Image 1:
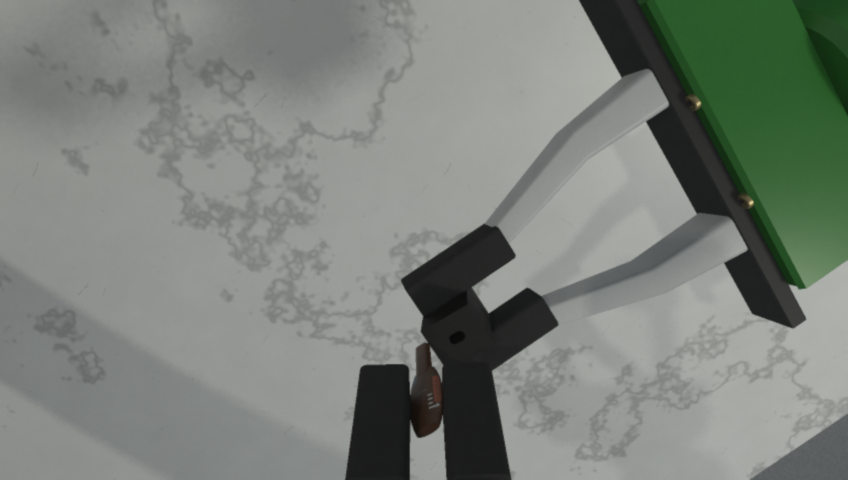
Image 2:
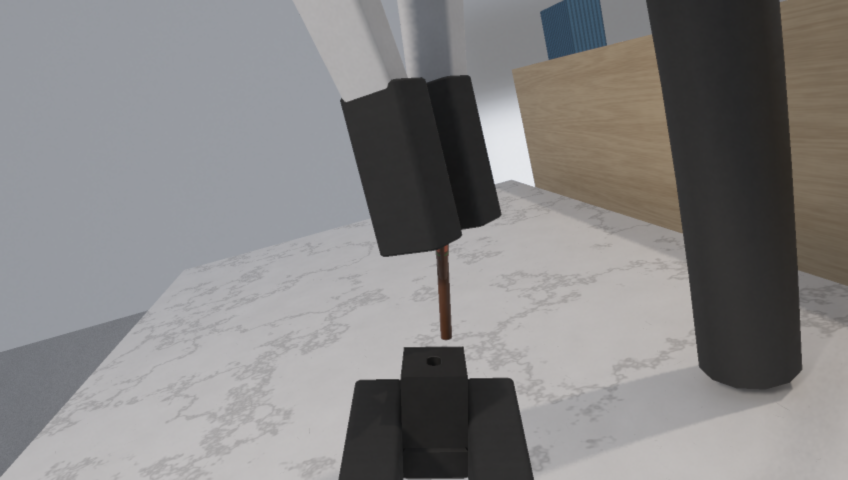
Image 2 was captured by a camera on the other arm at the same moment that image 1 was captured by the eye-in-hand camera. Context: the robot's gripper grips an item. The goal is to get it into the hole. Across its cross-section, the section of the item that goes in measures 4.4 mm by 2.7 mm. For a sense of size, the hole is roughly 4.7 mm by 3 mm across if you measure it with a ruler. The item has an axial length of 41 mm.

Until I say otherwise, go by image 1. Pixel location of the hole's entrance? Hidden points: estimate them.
[456, 337]
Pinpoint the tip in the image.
[422, 348]
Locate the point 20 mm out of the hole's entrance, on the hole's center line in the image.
[456, 371]
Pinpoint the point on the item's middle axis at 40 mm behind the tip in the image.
[428, 427]
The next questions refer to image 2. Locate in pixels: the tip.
[446, 336]
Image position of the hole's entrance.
[433, 360]
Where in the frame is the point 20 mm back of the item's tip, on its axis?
[442, 253]
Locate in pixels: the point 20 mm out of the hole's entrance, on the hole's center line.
[432, 271]
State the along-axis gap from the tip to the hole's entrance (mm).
1.9 mm
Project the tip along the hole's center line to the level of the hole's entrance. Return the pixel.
[446, 343]
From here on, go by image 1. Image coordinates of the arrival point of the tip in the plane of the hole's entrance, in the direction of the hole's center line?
[423, 345]
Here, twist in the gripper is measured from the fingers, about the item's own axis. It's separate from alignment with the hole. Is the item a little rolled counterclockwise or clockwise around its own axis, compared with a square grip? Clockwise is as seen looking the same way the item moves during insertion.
counterclockwise
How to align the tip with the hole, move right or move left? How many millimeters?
right, 9.2 mm
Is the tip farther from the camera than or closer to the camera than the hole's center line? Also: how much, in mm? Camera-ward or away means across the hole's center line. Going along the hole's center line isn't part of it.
farther, 3.1 mm
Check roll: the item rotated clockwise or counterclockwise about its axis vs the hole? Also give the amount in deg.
0°
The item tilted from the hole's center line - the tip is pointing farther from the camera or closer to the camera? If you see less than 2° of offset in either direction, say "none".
none
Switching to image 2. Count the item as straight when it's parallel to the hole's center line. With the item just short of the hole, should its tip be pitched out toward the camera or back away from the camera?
Out toward the camera
